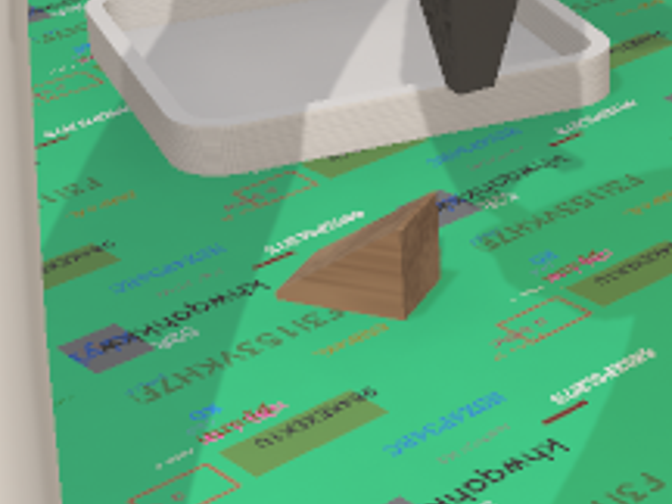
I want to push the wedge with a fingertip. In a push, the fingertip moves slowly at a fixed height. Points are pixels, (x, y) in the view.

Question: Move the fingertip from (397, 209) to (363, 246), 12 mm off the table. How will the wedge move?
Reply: It slides, and turns counterclockwise by about 25° (seen from above).
